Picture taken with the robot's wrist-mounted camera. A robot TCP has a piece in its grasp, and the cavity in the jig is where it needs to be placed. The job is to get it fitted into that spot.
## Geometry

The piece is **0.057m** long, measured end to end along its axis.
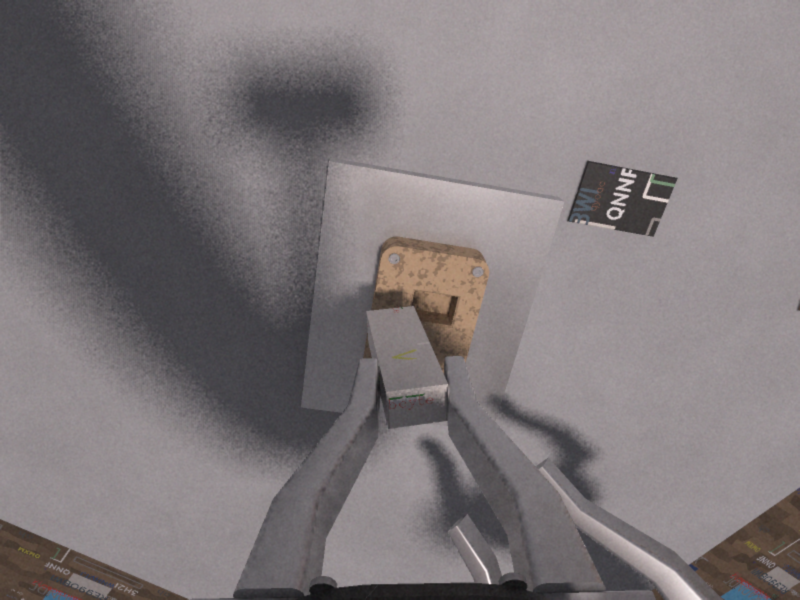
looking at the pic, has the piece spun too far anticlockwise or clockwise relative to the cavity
anticlockwise
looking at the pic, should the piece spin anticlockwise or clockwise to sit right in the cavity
clockwise
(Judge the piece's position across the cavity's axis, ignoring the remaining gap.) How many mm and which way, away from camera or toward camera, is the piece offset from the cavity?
7.8 mm toward the camera.
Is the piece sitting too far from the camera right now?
No
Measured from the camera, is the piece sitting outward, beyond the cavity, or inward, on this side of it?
Inward
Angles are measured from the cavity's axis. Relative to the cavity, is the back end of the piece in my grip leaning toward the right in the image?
Yes
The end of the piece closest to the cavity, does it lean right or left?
It leans left.
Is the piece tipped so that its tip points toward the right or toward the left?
Its tip points toward the left.
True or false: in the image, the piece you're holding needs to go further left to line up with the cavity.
False
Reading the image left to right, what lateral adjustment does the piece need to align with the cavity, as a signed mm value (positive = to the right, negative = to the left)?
+18.7 mm
